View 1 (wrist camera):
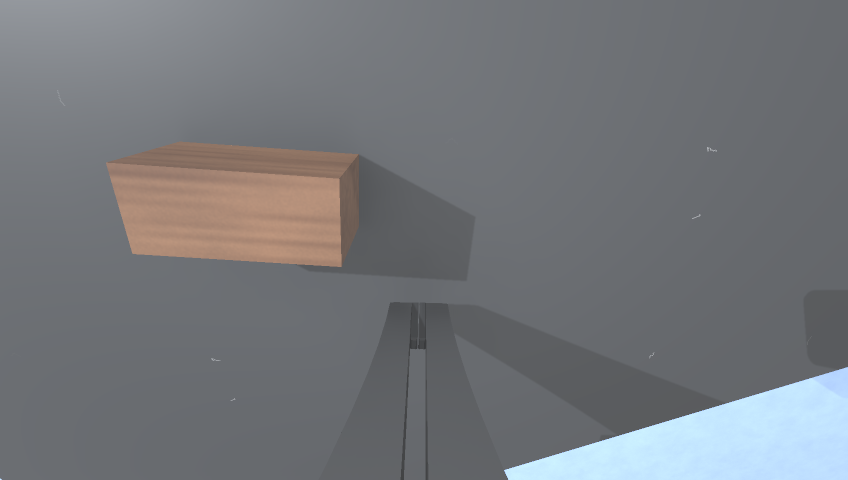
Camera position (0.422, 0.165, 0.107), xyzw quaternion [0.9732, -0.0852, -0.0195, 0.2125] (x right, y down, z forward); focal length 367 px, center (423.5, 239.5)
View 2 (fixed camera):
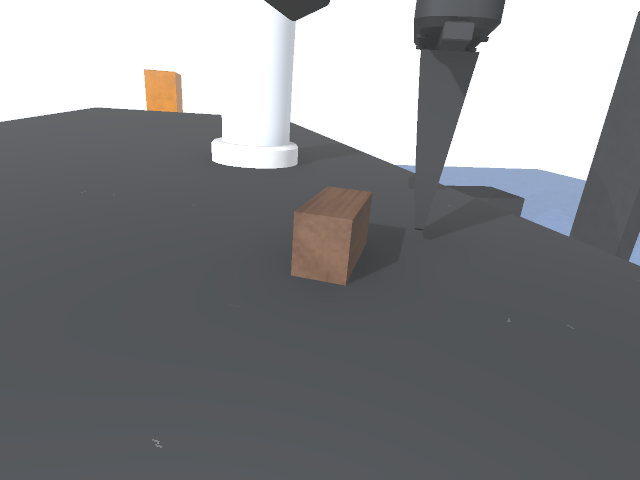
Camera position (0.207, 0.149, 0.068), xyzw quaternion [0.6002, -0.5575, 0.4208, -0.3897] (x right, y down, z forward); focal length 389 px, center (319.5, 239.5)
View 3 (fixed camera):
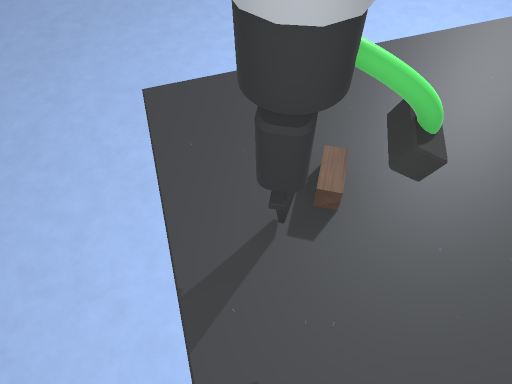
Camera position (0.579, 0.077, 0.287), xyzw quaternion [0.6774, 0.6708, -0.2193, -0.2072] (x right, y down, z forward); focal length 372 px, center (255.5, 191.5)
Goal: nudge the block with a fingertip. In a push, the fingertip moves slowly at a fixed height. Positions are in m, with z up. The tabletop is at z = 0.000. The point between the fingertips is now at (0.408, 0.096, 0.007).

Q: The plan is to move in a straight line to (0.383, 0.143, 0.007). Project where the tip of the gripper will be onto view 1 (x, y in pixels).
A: (300, 182)

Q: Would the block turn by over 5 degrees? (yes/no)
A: yes

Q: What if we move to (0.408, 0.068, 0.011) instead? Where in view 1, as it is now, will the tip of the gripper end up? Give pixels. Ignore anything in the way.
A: (433, 379)

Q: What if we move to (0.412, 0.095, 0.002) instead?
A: (433, 298)

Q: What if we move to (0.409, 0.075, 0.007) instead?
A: (433, 355)
